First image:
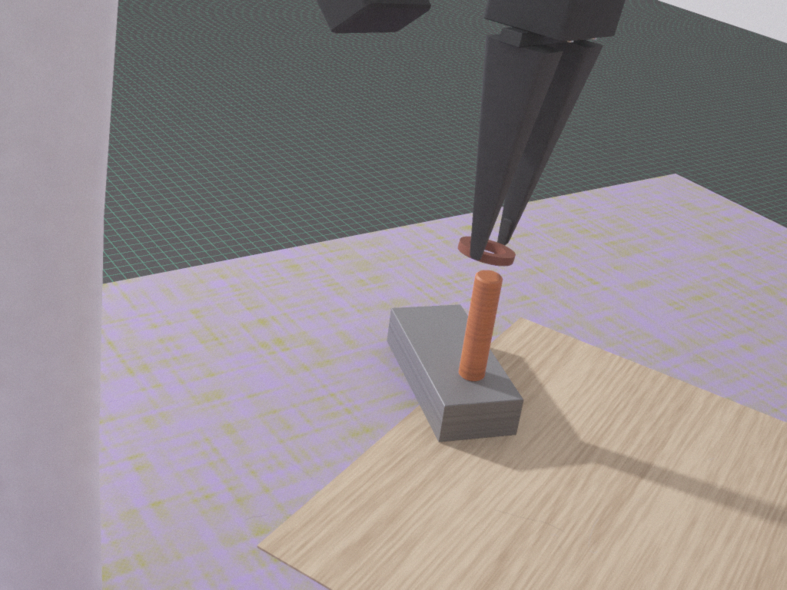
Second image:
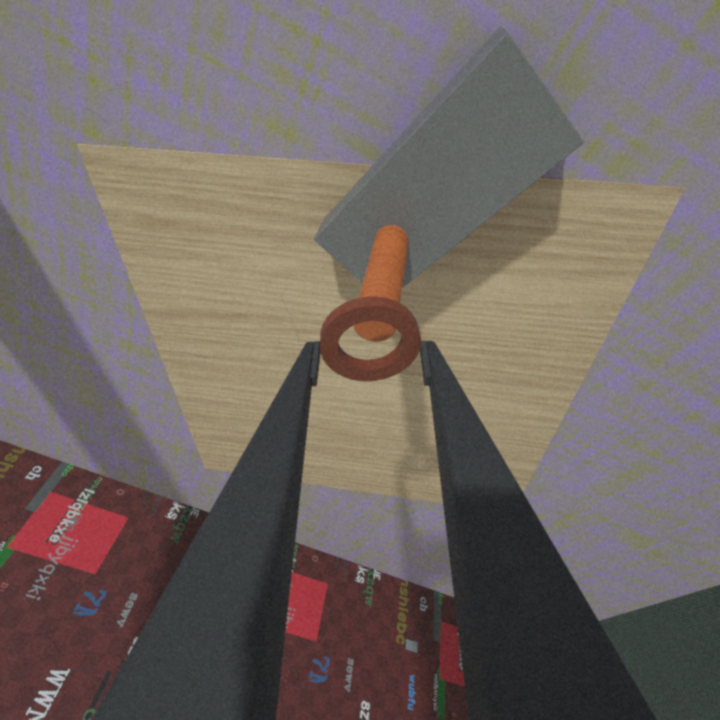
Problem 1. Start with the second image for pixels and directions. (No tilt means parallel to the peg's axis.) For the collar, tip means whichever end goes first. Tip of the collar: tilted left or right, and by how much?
Left by 12°
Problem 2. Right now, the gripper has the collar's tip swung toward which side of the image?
Left
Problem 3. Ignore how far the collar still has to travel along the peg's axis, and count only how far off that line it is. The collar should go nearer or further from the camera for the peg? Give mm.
Further, 3.9 mm.
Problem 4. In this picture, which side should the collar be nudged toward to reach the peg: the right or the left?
It should be nudged toward the right.
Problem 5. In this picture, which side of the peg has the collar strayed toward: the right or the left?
It has strayed toward the left.
